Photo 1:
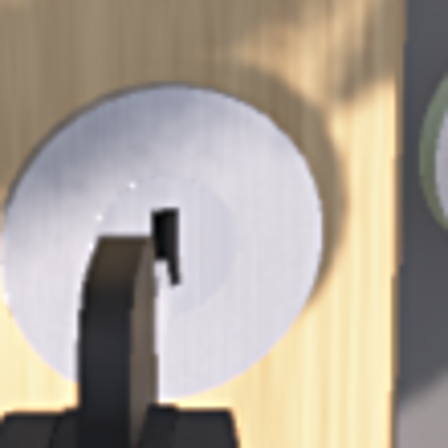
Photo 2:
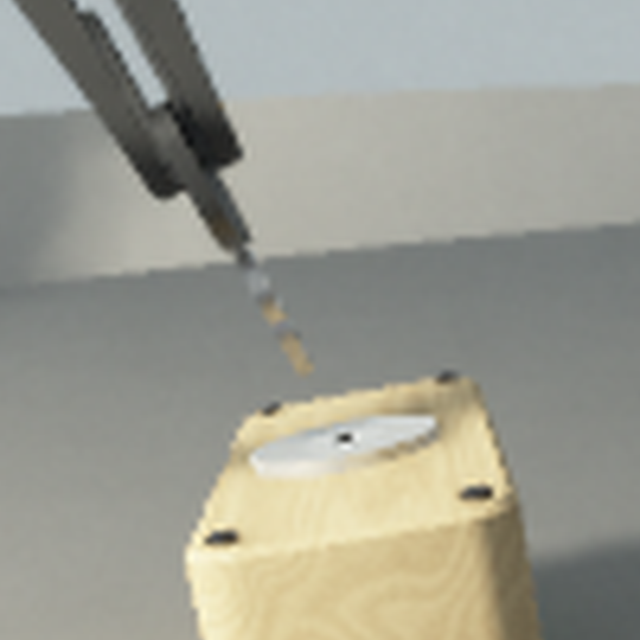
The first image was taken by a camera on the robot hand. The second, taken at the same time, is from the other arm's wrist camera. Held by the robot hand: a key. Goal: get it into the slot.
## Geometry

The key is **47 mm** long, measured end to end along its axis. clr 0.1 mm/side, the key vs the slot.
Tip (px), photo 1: (154, 293)
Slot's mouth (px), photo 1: (165, 247)
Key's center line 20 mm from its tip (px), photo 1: (136, 367)
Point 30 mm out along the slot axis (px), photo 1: (262, 373)
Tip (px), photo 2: (307, 373)
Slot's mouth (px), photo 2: (344, 437)
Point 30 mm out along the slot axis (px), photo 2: (306, 245)
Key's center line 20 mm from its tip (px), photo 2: (245, 257)
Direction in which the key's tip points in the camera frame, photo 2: [0.48, 0.88, 0.07]
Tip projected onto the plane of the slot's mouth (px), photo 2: (321, 442)
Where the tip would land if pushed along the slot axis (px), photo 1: (124, 252)
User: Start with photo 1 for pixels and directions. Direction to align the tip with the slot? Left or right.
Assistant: Right
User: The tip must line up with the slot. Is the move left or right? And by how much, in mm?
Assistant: 3.6 mm right
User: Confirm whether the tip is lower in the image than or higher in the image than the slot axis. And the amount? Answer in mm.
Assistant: 0.0 mm
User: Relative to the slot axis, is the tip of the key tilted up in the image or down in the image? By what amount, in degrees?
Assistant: 5° down
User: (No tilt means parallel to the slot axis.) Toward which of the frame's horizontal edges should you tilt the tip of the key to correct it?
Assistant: Toward the top edge
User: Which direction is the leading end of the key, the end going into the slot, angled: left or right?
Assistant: right
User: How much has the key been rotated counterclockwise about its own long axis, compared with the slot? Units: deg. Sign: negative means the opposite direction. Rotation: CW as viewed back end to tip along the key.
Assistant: 0
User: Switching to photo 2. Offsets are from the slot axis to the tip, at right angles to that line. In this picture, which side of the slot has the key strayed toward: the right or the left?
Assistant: It has strayed toward the left.
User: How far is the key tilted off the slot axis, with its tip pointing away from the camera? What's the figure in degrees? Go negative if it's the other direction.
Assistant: -6
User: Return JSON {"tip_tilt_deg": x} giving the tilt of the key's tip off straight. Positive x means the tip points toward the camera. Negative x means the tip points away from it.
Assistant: {"tip_tilt_deg": 6}
